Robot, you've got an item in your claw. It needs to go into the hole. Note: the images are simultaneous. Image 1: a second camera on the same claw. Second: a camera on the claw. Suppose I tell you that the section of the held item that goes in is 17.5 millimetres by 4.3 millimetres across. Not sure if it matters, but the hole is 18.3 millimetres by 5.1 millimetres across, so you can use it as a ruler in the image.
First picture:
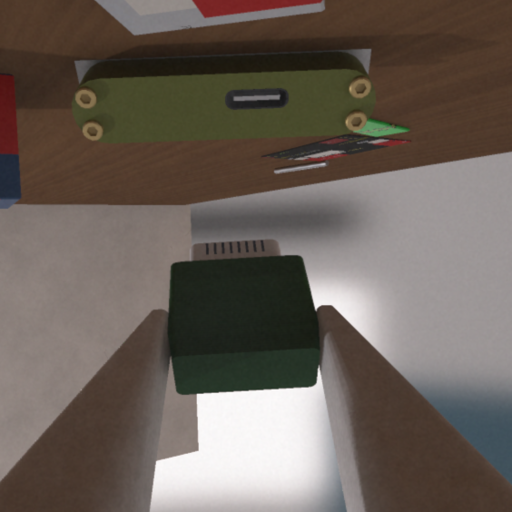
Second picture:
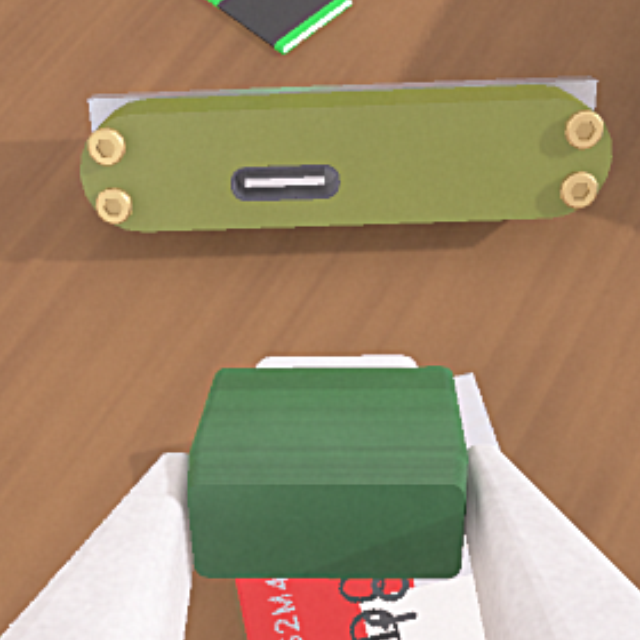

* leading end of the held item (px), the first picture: [234, 249]
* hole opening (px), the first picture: [256, 99]
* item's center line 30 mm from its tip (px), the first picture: [245, 366]
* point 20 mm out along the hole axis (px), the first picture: [259, 128]
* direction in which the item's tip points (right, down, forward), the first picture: [-0.04, -0.65, 0.75]
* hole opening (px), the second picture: [285, 183]
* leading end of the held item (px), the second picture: [336, 373]
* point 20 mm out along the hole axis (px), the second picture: [282, 213]
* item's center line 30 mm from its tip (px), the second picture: [325, 525]
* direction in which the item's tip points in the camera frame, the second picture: [0.06, -0.45, 0.89]
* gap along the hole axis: 77 mm
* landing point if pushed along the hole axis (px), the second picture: [327, 192]
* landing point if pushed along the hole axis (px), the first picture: [232, 93]
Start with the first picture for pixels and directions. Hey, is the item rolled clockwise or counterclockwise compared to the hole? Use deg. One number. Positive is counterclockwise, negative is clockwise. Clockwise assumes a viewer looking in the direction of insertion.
0
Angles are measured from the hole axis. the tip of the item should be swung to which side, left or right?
right
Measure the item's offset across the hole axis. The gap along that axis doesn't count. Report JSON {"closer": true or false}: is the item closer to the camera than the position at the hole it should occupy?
{"closer": true}
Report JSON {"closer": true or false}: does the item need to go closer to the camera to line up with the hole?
{"closer": false}
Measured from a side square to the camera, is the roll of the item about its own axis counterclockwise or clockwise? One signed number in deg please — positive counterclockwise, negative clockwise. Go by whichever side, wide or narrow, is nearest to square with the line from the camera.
-3
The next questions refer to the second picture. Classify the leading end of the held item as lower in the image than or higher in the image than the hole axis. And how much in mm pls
lower, 2 mm
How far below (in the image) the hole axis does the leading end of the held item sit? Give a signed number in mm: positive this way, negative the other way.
2
